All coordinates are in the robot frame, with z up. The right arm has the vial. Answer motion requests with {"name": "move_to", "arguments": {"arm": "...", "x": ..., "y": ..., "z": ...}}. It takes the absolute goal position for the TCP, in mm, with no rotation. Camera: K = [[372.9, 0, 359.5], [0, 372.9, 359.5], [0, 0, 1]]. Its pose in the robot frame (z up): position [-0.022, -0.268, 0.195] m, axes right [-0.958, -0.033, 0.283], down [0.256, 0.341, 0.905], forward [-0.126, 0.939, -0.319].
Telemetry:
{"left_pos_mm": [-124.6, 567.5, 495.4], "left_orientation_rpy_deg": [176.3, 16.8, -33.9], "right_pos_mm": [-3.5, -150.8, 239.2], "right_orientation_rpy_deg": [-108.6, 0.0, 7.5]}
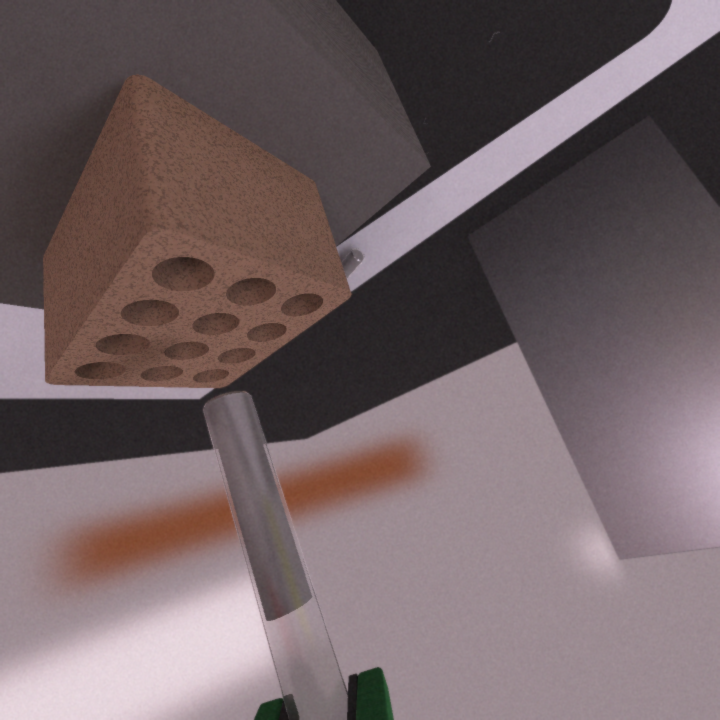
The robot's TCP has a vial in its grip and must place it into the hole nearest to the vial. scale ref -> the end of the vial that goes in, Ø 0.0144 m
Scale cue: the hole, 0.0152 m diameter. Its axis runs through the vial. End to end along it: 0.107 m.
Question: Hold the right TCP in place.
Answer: {"name": "move_to", "arguments": {"arm": "right", "x": -3.5, "y": -150.8, "z": 239.2}}
